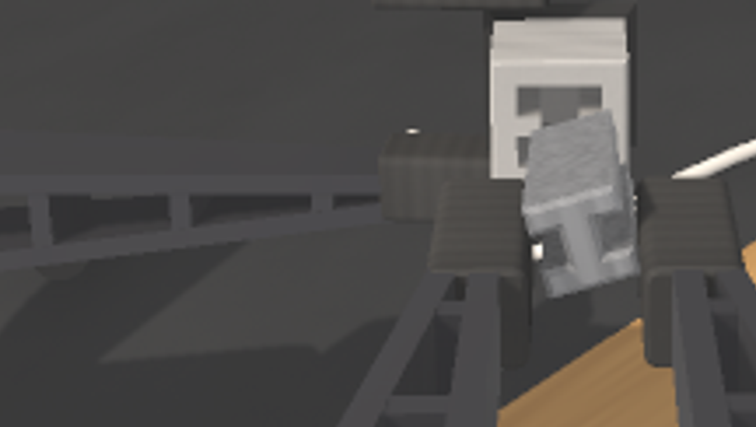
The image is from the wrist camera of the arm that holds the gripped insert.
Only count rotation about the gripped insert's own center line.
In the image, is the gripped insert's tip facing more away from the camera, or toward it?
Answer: away
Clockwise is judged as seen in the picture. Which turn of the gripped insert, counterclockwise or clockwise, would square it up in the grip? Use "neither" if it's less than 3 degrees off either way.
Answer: clockwise
